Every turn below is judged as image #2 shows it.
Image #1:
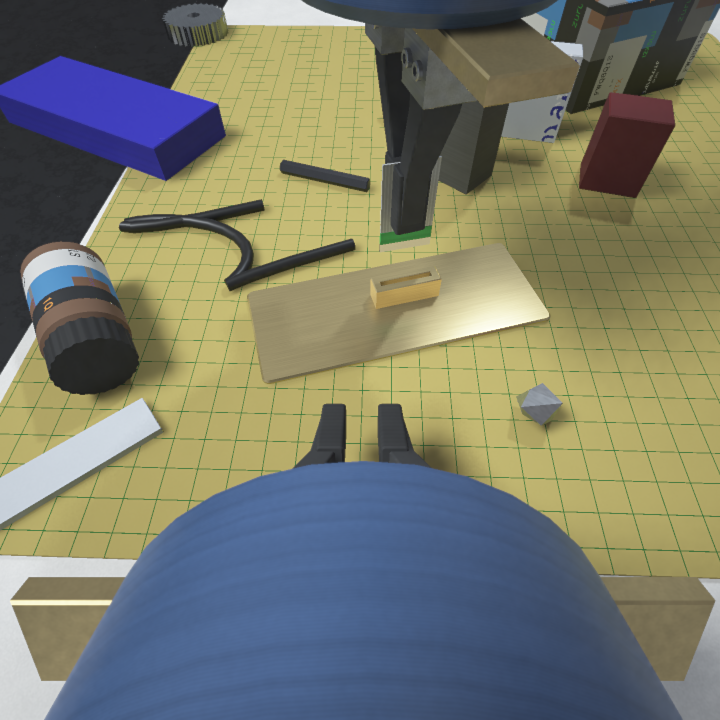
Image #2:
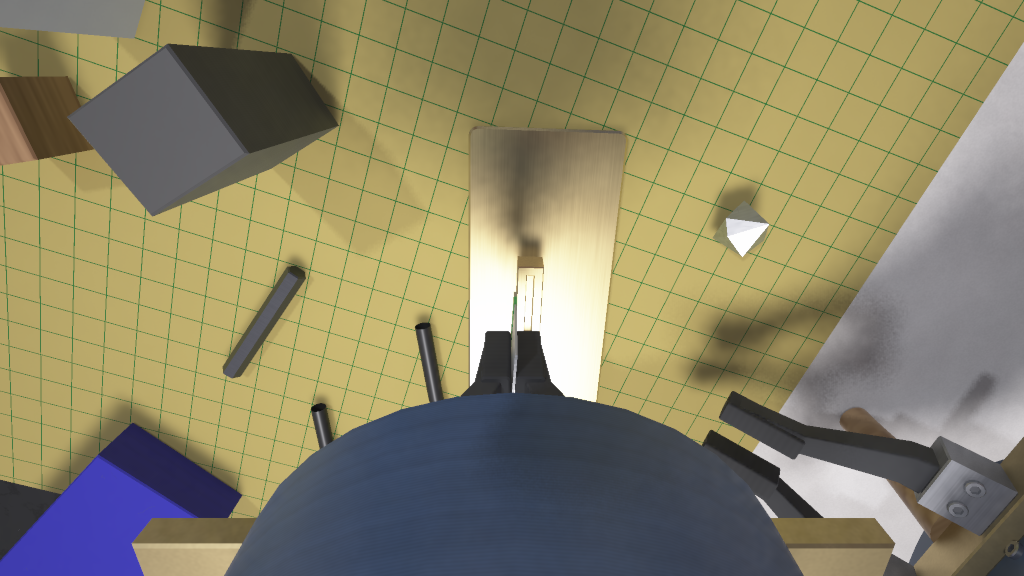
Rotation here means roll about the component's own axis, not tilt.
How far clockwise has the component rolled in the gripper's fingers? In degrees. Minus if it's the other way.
4
